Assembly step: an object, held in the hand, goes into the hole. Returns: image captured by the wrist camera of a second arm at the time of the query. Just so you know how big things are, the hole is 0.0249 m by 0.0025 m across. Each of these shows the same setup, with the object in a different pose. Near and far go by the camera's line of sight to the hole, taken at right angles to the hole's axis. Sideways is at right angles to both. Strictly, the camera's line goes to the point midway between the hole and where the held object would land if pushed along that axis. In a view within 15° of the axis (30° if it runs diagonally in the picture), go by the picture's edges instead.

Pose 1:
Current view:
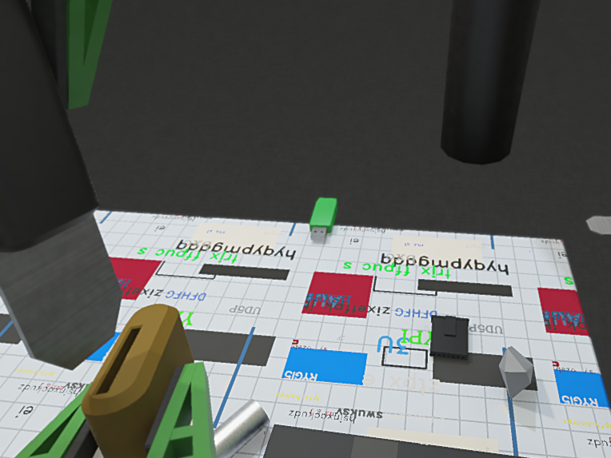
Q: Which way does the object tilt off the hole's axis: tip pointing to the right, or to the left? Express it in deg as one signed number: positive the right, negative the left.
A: 0
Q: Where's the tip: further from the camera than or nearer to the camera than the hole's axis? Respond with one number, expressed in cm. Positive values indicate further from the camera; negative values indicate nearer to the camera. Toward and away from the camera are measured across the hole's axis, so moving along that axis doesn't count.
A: -0.41
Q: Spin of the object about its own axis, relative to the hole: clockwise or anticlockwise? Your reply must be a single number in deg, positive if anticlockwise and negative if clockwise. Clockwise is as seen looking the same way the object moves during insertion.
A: -24
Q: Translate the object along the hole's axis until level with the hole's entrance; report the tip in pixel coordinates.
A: (102, 373)
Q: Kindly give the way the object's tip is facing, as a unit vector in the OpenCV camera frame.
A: [0.10, 0.91, 0.39]

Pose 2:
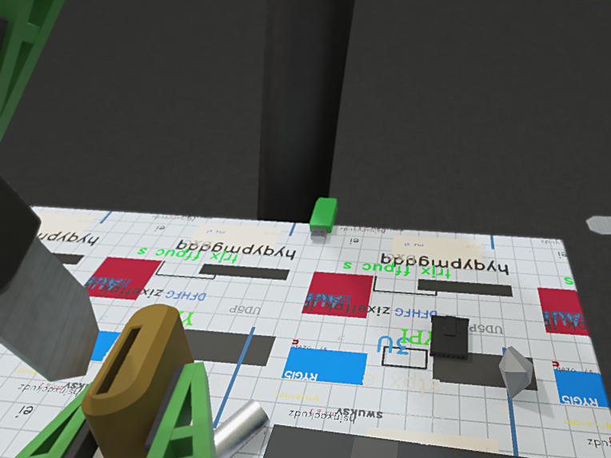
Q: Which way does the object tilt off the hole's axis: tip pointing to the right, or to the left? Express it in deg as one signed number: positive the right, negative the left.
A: 15
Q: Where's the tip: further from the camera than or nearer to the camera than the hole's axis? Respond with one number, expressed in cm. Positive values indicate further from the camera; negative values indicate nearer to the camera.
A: -0.22
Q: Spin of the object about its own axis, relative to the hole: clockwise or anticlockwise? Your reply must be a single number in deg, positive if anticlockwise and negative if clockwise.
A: -1
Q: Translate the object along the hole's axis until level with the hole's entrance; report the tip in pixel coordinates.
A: (99, 370)
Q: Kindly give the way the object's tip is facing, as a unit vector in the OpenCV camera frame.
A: [0.16, 0.72, 0.67]

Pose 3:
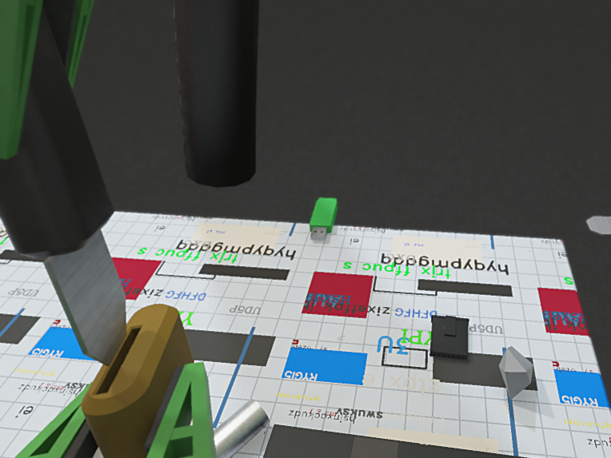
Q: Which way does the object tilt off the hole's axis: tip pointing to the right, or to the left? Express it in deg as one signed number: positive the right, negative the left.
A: 0
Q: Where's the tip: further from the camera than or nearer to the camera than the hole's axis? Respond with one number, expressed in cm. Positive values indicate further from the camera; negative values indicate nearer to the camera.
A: 0.04
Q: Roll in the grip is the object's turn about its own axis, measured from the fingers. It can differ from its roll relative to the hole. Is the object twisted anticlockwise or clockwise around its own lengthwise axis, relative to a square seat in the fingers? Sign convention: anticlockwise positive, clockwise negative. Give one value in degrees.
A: -10
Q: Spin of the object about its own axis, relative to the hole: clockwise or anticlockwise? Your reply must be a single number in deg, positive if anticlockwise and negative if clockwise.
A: 0
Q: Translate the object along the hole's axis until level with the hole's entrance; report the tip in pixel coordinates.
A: (119, 355)
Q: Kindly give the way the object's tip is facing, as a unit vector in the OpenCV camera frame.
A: [0.10, 0.91, 0.40]

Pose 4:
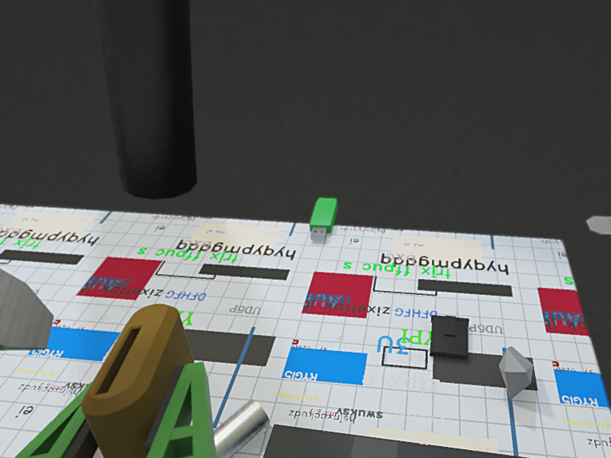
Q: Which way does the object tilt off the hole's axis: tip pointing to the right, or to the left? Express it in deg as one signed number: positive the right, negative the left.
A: 31
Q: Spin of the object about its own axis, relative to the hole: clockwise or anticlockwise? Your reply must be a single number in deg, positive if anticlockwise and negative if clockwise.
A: 14
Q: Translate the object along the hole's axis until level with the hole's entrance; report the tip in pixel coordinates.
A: (68, 373)
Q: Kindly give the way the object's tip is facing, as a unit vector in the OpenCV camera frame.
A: [0.51, 0.62, 0.59]

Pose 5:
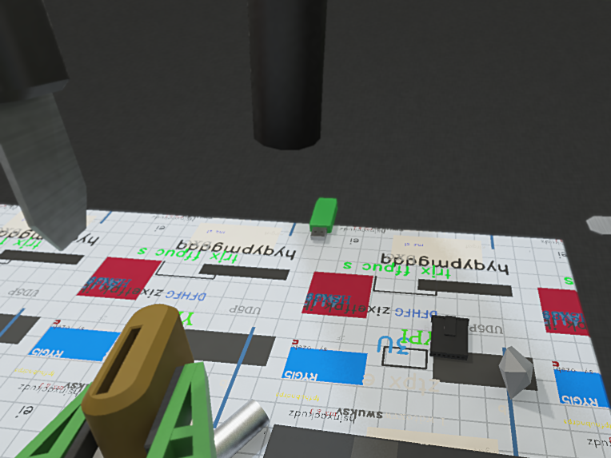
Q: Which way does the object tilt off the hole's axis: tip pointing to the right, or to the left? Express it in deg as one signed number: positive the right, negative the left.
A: 0
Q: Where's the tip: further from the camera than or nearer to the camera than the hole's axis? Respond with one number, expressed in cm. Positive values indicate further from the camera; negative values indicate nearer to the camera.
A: 0.00
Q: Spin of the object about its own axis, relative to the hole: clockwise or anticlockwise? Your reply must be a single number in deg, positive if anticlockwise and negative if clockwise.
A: 0
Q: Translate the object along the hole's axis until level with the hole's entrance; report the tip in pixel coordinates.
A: (120, 356)
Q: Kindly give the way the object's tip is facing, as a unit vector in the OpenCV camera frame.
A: [0.10, 0.91, 0.39]
